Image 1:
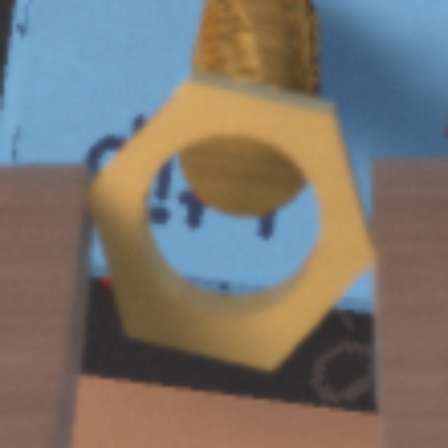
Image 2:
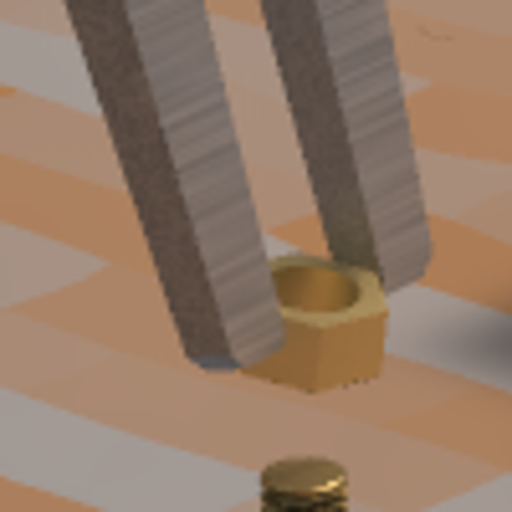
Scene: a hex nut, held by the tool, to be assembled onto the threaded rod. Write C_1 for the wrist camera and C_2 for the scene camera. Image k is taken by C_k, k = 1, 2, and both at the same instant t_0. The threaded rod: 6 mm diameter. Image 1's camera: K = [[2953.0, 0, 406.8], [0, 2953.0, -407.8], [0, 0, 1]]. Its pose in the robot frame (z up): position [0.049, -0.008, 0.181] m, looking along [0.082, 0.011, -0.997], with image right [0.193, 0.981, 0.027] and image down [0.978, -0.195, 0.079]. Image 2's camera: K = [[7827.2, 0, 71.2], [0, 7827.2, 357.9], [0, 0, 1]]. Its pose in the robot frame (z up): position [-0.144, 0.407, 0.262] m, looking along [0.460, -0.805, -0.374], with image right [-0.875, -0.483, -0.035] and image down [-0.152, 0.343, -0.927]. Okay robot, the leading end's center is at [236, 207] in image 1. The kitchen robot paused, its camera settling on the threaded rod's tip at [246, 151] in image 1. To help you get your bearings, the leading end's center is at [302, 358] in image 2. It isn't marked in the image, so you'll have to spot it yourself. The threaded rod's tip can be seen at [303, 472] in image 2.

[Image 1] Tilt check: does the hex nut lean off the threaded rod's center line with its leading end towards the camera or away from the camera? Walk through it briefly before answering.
If it were straight, the hex nut would be seen about 16° from end-on
It's seen about 8° from end-on
Its tail end leans 16 - 8 = 8° towards the camera, so its leading end points away from the camera
=> away
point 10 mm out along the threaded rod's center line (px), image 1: [239, 221]
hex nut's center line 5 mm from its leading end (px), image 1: [229, 225]
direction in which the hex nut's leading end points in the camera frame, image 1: [-0.01, 0.07, 1.00]
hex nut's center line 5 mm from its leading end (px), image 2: [310, 290]
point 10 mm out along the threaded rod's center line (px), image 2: [299, 333]
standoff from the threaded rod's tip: 8.2 mm
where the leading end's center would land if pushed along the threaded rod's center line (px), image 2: [305, 471]
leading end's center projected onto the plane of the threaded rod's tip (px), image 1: [242, 151]
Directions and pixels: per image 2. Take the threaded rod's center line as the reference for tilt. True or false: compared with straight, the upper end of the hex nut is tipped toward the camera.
True
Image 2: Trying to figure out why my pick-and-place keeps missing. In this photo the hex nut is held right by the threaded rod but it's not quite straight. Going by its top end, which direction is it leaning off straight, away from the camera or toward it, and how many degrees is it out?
Toward the camera, 5°
